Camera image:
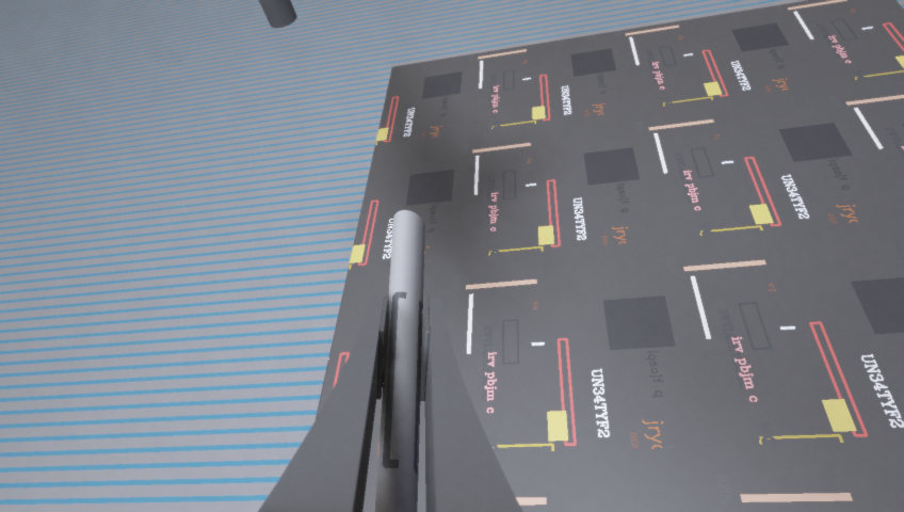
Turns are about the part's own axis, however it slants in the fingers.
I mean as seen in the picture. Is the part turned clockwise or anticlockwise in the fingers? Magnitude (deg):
anticlockwise, 21°
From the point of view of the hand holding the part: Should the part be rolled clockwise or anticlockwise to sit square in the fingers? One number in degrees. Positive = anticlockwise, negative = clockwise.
-21
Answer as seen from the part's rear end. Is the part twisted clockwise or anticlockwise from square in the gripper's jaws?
anticlockwise
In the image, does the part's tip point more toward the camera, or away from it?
away
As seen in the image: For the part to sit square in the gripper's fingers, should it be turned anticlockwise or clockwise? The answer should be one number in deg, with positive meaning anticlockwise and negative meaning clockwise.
-21
